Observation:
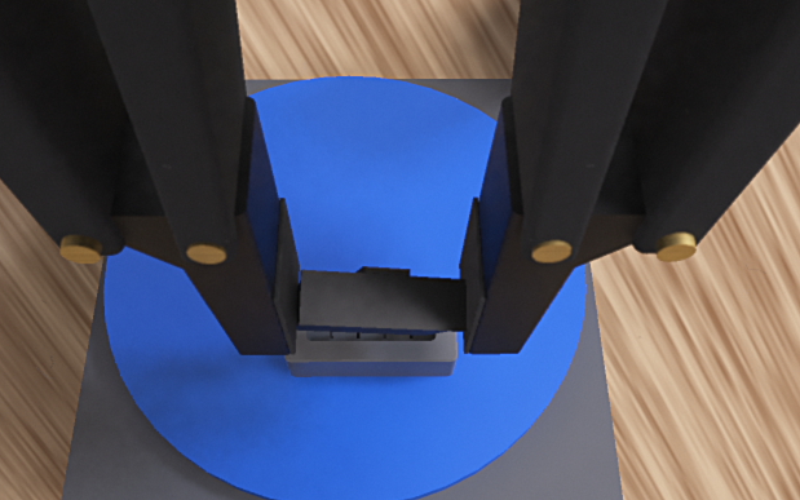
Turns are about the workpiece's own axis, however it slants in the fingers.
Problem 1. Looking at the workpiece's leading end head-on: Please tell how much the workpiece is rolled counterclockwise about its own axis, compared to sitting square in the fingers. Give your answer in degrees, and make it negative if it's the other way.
2
